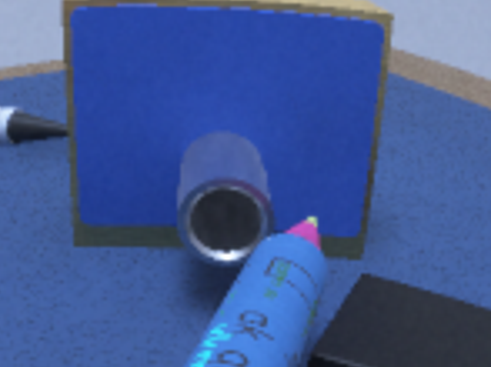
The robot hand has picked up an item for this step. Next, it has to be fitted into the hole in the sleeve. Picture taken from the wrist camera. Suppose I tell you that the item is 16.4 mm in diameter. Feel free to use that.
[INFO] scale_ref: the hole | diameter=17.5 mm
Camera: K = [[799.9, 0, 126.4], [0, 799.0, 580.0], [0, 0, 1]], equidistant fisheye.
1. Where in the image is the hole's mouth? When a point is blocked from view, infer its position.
[226, 223]

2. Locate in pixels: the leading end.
[312, 219]

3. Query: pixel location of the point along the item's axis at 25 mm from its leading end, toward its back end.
[296, 254]

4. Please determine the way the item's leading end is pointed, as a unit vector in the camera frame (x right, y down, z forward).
[0.34, -0.68, 0.65]

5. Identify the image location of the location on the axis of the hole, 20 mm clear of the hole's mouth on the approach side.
[228, 255]

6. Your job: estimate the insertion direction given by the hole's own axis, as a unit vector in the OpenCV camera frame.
[0.08, -0.73, 0.67]

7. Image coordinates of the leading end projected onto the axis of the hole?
[226, 225]

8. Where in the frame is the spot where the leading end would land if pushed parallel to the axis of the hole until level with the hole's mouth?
[311, 217]

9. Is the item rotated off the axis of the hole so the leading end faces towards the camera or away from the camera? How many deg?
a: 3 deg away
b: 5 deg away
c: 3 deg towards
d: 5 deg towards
b

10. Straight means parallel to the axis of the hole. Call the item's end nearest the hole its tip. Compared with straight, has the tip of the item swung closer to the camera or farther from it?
farther

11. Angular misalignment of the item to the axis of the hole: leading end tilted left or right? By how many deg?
14 deg right

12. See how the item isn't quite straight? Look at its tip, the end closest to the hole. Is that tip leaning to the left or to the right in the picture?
Right

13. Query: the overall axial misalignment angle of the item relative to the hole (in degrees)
15
